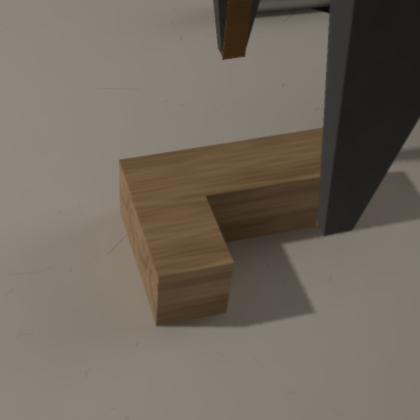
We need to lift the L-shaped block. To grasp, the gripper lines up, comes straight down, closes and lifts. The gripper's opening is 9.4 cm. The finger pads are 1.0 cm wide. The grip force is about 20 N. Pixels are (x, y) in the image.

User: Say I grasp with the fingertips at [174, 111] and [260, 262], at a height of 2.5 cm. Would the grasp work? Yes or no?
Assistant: Yes
